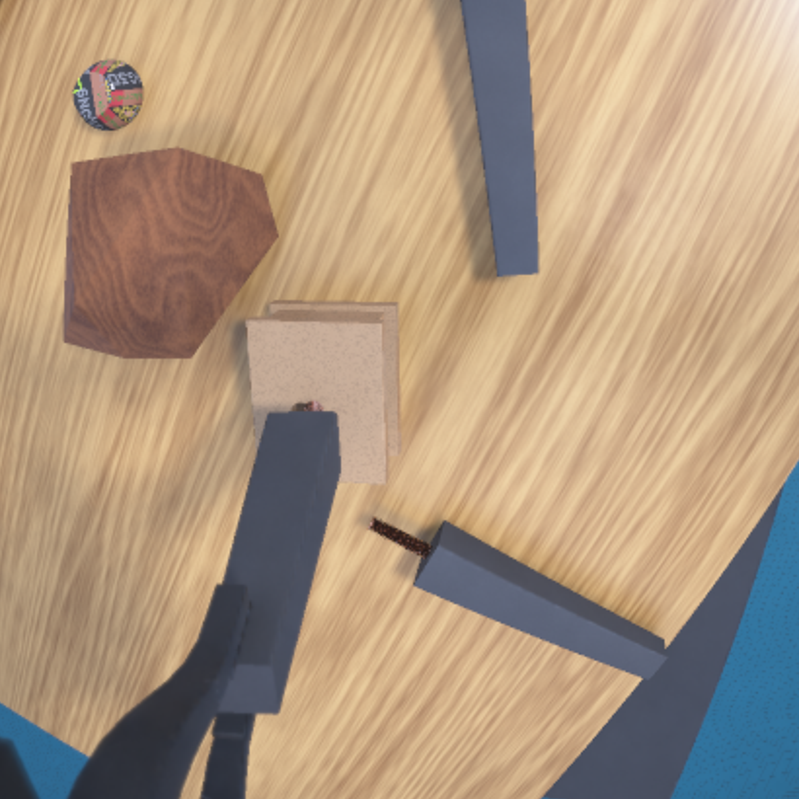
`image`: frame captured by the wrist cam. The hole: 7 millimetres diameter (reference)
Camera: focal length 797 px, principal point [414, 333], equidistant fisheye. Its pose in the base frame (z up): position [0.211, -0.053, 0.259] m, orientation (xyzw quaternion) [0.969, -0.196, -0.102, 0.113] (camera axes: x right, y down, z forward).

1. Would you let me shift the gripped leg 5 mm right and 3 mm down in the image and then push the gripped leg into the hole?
Not yet. That move goes the wrong way. Tilt the gripped leg's back end 9 deg left and 5 deg up in the image, pivoting on its leading end. Shift the gripped leg 5 mm left and 3 mm down in the image. Then slide it straight in.
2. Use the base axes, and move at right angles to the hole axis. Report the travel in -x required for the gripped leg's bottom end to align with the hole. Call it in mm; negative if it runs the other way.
6
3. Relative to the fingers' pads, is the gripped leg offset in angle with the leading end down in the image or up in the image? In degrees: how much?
0 deg
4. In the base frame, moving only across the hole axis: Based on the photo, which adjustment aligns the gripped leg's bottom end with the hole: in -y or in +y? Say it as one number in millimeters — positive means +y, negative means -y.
0
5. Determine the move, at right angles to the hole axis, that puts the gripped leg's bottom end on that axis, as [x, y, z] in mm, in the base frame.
[-5.9, -0.5, 0.0]
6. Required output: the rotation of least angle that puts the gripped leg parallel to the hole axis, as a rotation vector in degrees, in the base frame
[-8, -6, 0]
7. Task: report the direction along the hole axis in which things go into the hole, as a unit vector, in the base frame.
[0.00, 0.00, -1.00]
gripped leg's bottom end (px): [314, 408]
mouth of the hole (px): [301, 412]
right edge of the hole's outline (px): [311, 413]
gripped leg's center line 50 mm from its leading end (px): [292, 489]
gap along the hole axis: 3 mm
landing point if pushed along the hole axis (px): [316, 405]
